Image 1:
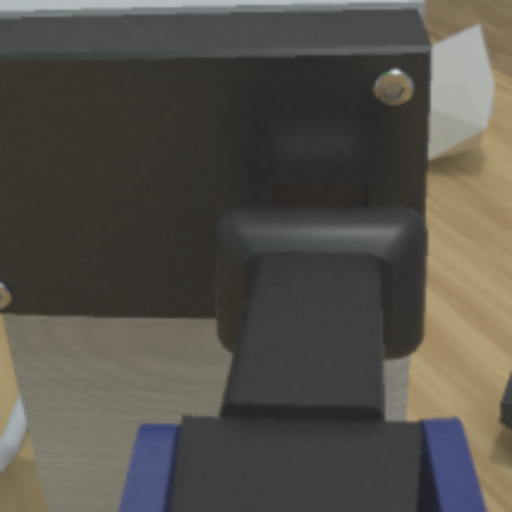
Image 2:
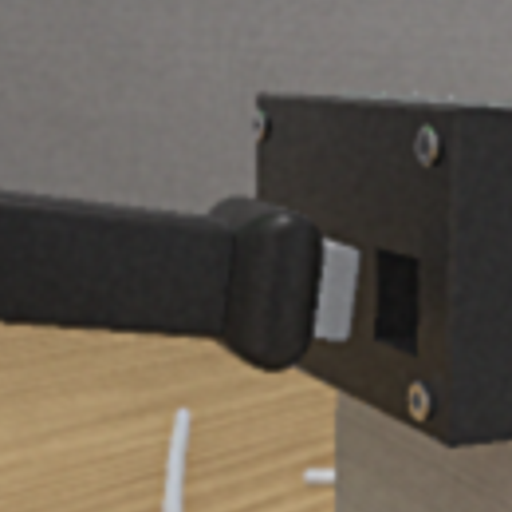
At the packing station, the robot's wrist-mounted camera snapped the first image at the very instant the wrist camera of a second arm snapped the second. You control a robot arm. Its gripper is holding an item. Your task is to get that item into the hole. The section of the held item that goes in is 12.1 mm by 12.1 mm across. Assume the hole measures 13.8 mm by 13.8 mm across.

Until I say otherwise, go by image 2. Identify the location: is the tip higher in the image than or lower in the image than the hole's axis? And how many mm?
2.0 mm higher
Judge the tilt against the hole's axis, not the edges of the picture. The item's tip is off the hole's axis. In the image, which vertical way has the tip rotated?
Down
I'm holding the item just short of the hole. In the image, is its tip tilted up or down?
Down
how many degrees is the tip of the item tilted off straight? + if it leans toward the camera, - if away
+2.9°
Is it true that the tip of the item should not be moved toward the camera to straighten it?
Yes
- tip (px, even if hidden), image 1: (323, 244)
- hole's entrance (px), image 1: (321, 225)
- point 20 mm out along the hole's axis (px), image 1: (326, 303)
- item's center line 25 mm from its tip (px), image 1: (315, 336)
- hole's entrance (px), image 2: (396, 301)
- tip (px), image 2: (339, 289)
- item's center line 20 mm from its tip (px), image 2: (193, 274)
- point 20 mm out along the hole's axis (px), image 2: (260, 307)
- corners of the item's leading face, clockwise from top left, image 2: (331, 243), (360, 252), (348, 337), (320, 323)
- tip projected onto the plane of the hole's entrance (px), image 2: (397, 287)
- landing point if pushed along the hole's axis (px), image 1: (321, 213)
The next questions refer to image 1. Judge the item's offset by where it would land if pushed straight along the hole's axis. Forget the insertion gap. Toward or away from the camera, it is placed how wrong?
Too much toward the camera
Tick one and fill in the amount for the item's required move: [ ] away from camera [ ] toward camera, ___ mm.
Away from camera, 2.0 mm
